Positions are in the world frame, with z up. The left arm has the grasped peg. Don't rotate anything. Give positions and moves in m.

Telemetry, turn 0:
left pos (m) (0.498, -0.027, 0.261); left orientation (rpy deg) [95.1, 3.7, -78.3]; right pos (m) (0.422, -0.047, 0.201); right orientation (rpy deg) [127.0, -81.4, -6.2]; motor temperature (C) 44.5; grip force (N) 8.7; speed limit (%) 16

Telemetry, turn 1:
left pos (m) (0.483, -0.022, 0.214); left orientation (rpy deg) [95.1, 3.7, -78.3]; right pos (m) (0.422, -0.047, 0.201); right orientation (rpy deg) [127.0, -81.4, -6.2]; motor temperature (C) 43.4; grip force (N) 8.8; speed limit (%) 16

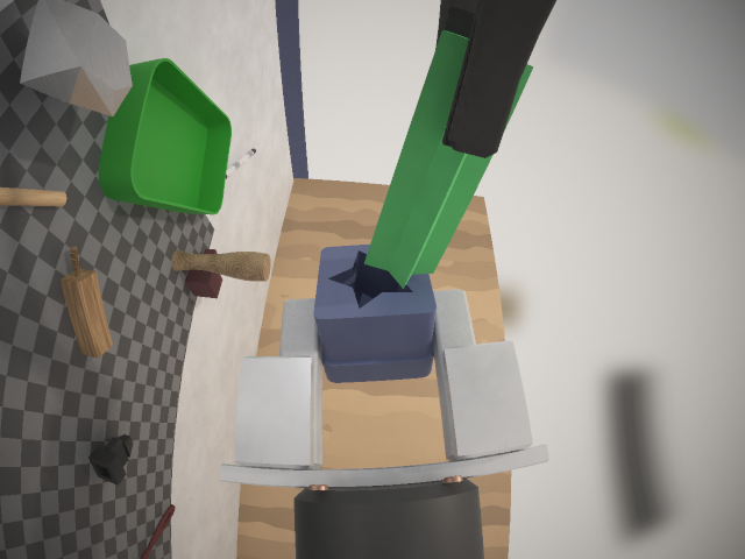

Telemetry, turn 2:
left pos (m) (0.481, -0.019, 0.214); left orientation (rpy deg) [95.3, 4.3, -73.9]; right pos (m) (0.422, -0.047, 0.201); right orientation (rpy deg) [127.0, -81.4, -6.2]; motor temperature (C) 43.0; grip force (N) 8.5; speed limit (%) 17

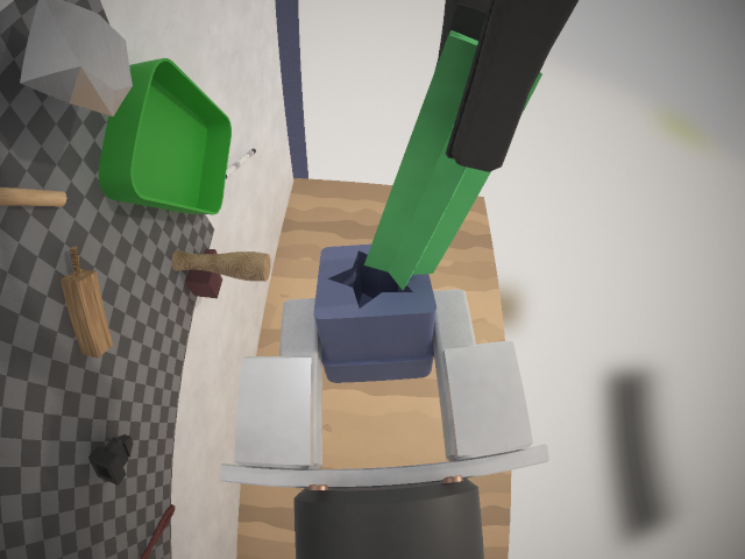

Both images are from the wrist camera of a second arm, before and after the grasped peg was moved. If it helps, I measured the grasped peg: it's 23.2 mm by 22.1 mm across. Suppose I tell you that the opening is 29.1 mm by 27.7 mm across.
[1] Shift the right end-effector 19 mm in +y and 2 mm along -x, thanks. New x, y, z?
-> (0.420, -0.028, 0.201)

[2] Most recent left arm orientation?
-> [95.3, 4.3, -73.9]
